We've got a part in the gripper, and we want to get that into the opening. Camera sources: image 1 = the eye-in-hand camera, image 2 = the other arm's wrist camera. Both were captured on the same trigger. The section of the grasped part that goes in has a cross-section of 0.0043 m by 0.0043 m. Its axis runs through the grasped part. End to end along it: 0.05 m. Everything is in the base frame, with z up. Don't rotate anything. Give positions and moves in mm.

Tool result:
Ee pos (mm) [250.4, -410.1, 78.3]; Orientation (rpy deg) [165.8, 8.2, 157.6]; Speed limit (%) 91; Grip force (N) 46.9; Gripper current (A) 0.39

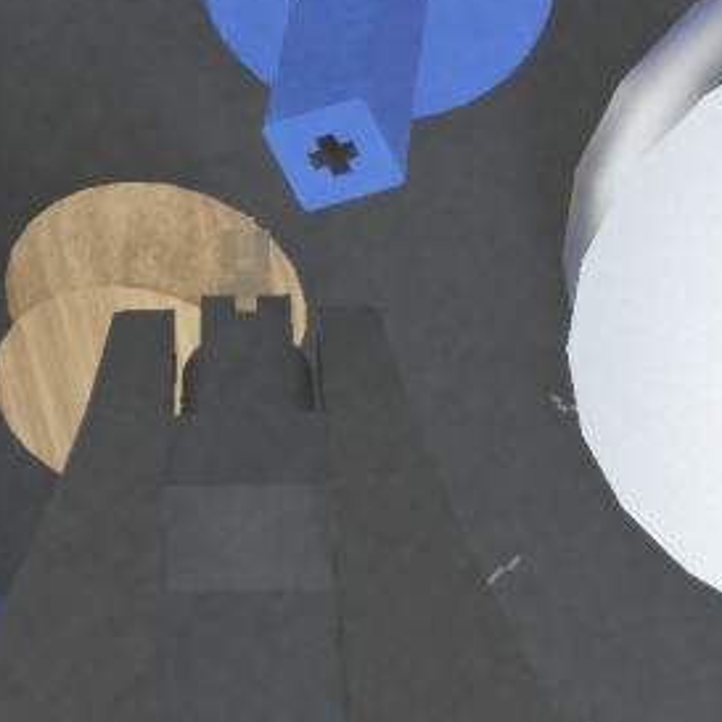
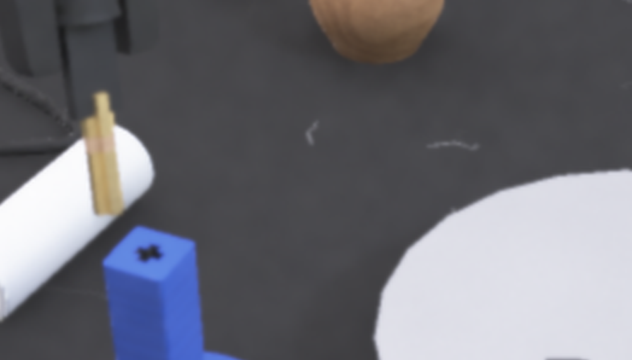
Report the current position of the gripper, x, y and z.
[250.4, -410.1, 78.3]
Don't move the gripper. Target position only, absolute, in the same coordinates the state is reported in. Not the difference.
[250.4, -410.1, 78.3]
